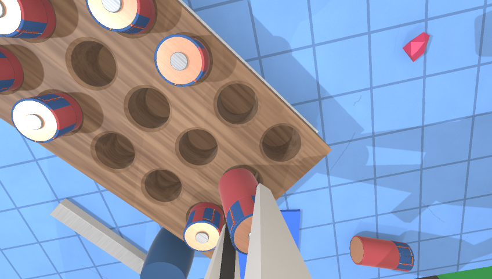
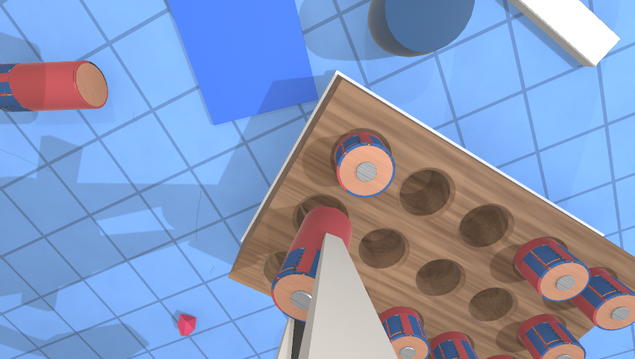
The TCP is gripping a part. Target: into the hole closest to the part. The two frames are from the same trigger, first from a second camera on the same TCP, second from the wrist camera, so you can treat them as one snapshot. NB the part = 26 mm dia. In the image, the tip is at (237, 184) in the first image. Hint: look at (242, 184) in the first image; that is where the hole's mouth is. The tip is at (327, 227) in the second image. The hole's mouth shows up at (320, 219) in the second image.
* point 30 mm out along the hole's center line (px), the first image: (241, 210)
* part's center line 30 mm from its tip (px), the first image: (247, 210)
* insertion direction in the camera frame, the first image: [-0.01, -0.34, 0.94]
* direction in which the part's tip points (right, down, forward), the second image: [0.22, -0.41, 0.88]
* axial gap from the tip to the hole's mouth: 5.1 mm
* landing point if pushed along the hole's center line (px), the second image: (327, 222)
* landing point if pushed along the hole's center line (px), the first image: (237, 181)
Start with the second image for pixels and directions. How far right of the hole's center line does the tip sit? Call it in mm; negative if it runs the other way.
3.7
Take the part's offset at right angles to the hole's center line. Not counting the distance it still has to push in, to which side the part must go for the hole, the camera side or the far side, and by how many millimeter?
To the camera side, 1.8 mm.
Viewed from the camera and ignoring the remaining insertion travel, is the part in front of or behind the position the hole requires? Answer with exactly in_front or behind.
behind
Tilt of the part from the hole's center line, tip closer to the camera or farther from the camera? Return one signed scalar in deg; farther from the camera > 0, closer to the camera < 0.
-3
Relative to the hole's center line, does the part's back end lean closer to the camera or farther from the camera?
farther
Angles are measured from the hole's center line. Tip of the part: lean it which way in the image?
Left
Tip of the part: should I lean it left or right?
Left.
